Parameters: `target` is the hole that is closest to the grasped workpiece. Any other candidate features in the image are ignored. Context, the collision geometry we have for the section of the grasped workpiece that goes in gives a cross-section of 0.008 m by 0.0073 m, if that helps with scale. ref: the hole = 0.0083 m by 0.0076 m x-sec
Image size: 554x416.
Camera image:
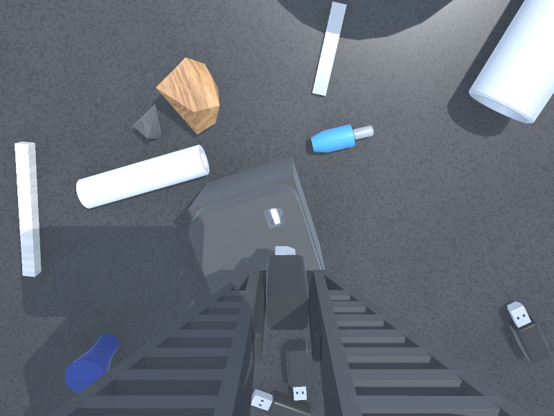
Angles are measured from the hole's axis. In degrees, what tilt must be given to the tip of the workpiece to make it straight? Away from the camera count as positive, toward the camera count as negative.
+3°
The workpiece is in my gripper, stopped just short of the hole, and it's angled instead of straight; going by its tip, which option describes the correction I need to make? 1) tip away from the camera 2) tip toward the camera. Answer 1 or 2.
1
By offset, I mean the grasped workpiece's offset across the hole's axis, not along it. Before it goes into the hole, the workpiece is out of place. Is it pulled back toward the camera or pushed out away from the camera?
Pushed out
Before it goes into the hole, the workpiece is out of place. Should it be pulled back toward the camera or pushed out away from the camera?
Pulled back
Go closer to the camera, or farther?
Closer.
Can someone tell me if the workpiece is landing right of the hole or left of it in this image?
It's landing right of it.
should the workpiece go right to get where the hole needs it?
no
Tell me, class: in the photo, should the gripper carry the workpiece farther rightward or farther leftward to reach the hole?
It should carry it farther leftward.
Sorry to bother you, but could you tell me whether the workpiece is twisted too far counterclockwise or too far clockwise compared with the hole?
Clockwise
